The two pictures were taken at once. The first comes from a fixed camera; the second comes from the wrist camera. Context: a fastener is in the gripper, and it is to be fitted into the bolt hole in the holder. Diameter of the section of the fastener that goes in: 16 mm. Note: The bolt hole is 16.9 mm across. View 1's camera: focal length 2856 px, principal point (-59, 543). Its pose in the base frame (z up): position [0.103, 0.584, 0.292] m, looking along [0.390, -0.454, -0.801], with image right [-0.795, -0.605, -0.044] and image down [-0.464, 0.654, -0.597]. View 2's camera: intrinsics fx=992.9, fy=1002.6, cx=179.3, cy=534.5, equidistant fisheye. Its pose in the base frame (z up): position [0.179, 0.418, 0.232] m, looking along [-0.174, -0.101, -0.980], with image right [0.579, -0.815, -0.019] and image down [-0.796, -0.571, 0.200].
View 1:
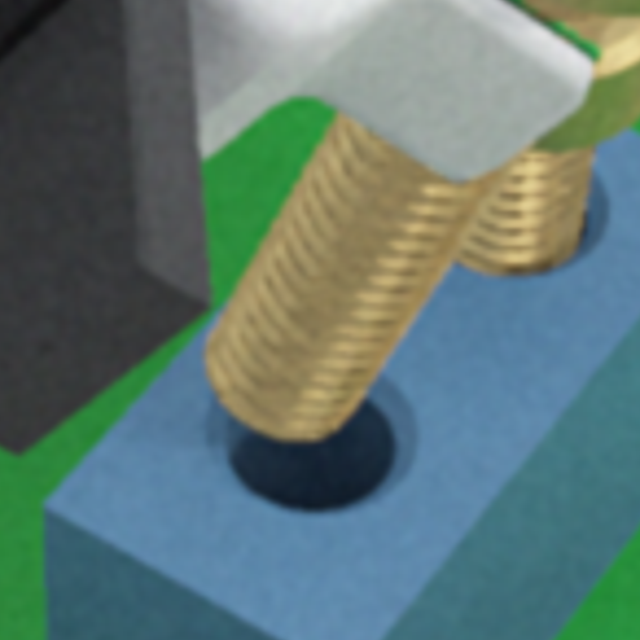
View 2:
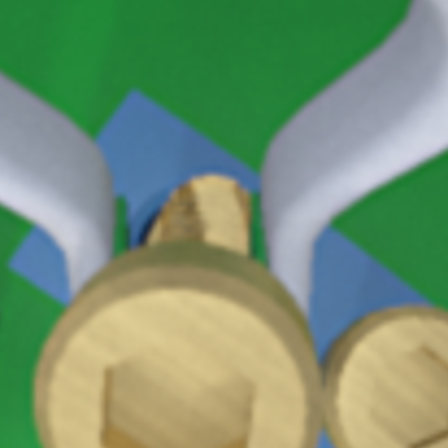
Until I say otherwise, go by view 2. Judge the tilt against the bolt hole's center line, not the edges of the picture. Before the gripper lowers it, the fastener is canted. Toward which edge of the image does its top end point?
Left
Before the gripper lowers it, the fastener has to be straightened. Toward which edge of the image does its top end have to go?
Right
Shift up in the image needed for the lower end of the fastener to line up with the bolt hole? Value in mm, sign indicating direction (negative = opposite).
-3
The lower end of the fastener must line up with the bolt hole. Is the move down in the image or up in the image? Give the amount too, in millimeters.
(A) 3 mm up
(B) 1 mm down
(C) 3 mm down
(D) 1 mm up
C
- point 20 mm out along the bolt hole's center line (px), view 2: (187, 236)
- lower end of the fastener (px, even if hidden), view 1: (277, 378)
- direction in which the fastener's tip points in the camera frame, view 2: [0.07, -0.49, 0.87]
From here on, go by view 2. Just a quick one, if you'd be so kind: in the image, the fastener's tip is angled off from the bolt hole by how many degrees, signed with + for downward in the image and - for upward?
-18°
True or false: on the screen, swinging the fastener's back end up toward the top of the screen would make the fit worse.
False
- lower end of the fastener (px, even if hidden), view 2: (211, 224)
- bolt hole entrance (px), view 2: (189, 248)
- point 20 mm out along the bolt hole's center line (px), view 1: (324, 296)
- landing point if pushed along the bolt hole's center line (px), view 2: (210, 227)
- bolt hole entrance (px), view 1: (311, 431)
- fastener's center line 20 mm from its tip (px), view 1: (355, 253)
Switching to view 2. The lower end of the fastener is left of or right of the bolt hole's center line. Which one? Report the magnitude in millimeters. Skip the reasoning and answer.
right, 3 mm
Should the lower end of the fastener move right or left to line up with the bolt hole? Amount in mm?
left, 3 mm
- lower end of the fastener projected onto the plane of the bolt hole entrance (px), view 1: (275, 404)
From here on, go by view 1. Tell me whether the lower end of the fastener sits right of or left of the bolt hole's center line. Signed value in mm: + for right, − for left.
-4
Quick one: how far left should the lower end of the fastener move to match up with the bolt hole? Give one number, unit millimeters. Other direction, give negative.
-4
